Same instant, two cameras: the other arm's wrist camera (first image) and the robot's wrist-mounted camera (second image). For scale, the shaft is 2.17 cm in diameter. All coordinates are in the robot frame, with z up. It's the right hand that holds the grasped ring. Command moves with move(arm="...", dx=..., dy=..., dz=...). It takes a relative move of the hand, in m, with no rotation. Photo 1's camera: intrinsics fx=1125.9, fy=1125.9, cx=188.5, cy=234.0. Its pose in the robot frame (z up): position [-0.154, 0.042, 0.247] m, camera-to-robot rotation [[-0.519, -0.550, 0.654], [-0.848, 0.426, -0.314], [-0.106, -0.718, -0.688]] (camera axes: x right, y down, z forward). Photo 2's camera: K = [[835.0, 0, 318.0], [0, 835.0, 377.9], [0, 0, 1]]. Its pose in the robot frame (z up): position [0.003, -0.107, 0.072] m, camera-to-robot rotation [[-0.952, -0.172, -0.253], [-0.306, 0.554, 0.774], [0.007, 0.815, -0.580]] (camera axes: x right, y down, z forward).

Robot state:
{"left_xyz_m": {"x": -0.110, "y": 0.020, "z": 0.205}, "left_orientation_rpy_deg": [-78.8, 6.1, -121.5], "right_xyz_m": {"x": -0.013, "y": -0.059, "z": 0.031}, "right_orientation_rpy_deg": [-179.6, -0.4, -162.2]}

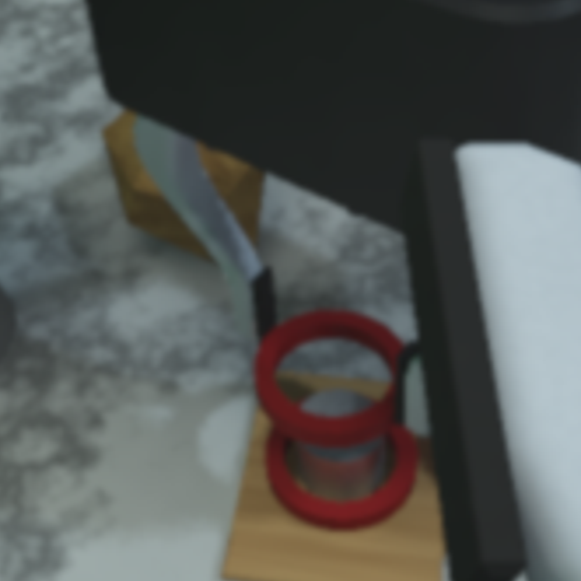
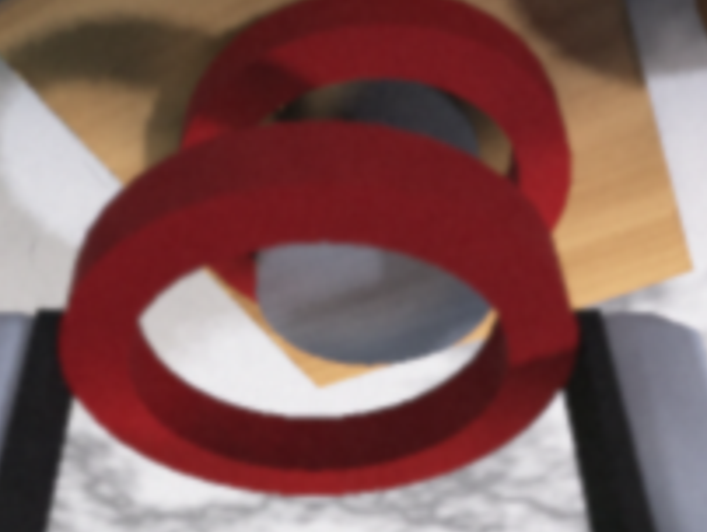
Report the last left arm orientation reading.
[-78.8, 6.1, -121.5]
